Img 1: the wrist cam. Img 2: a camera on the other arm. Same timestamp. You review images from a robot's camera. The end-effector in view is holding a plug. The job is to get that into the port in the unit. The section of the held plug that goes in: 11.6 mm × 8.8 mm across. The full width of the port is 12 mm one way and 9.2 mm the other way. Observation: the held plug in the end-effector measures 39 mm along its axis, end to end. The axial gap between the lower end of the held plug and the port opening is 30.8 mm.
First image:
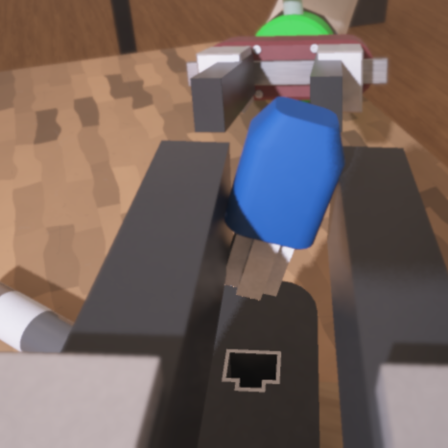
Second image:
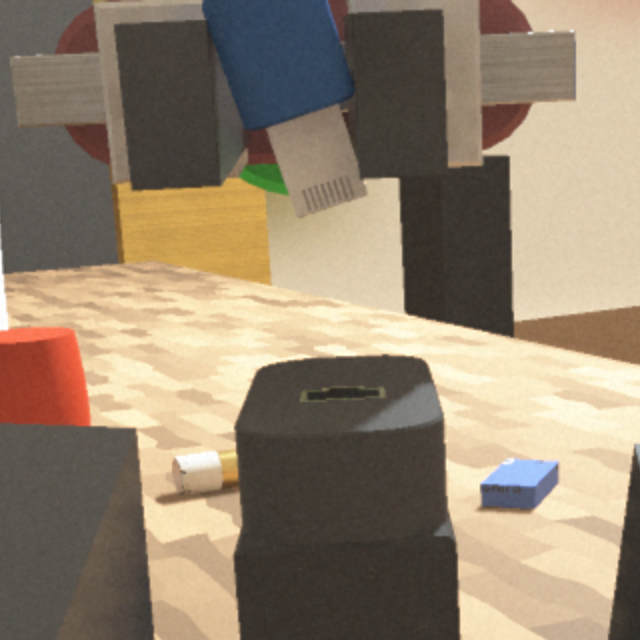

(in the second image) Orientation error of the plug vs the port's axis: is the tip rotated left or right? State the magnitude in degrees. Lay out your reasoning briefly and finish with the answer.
Tip at (332,202)
30 mm back along its center line: (267,11)
If it were straight, that would be at (320,1)
The difference has a component of 52.9 px left
At about 6.66 px/mm, that's 52.9 / 6.66 = 7.9 mm
Its rear end leans asin(7.9 / 30) = 15° that way, so its tip points right
So: Right, 15°

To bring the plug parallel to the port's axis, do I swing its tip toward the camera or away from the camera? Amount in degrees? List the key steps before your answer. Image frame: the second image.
If it were straight, the plug would be seen about 87° from end-on
It's seen about 78° from end-on
Its rear end leans 87 - 78 = 9° toward the camera, so its tip points away from the camera
So: Toward, 9°

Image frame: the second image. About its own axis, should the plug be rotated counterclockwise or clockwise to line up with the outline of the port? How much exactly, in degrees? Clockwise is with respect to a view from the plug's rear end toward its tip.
Clockwise, 1°
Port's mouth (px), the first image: (252,366)
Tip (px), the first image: (249,280)
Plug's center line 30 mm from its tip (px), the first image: (291,157)
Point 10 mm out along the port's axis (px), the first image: (251,341)
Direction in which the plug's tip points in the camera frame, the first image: [-0.29, 0.86, 0.42]
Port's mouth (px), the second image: (342,394)
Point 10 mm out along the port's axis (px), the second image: (339,333)
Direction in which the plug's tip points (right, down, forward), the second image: [0.30, 0.87, 0.40]
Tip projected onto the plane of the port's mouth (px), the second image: (343,394)
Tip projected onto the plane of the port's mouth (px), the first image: (251,366)
